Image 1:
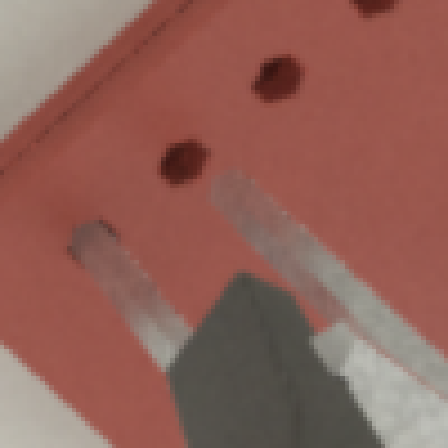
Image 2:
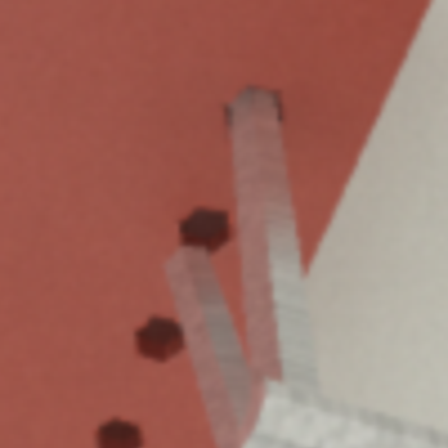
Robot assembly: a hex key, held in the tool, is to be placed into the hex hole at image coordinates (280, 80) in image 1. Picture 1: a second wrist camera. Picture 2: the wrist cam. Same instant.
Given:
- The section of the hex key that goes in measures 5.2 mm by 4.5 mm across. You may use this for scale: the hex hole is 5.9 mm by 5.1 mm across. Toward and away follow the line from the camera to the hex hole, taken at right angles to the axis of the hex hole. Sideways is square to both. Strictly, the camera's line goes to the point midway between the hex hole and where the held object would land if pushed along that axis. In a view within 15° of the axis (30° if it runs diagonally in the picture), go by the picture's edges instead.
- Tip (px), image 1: x=229, y=189
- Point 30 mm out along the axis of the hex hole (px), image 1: x=417, y=188
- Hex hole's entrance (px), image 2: x=160, y=341
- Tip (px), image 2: x=188, y=266
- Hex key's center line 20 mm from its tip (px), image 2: x=215, y=348
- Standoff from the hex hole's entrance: 7.6 mm
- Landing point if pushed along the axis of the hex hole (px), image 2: x=188, y=241
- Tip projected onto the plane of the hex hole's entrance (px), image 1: x=201, y=162

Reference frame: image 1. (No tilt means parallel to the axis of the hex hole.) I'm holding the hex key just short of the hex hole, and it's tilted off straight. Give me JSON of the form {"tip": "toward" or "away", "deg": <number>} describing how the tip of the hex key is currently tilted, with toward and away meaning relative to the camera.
{"tip": "away", "deg": 7}

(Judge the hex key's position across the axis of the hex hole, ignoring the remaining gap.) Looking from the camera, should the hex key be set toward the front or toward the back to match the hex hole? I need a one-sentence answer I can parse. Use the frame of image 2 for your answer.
It should be set toward the back.

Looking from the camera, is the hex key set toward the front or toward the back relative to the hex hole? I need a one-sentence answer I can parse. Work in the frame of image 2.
It is set toward the front.
